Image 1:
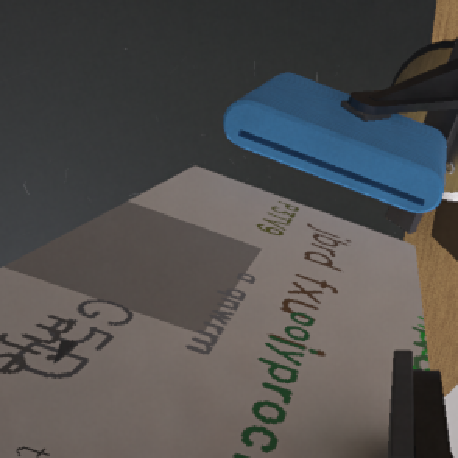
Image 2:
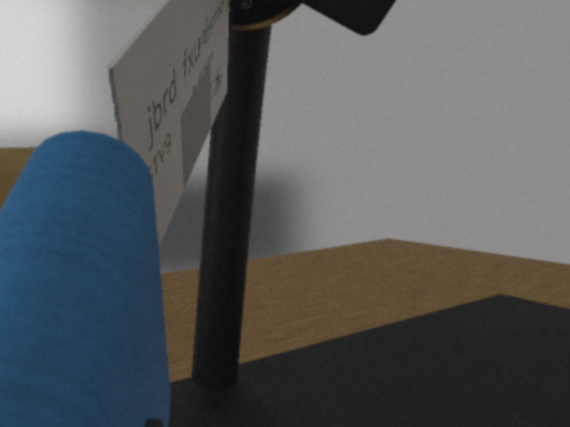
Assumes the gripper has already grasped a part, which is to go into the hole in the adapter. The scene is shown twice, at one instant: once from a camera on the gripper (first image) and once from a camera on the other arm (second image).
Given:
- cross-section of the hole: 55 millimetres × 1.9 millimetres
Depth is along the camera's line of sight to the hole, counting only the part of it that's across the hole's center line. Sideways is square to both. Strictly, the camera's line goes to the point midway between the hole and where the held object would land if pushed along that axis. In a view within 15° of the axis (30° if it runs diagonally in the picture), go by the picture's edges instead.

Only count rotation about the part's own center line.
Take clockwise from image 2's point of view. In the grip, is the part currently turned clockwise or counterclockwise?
counterclockwise
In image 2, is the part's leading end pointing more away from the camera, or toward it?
toward
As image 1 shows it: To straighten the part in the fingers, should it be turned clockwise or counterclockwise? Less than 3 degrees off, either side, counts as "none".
counterclockwise
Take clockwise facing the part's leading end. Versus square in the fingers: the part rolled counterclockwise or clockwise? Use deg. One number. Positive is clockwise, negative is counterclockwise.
-18
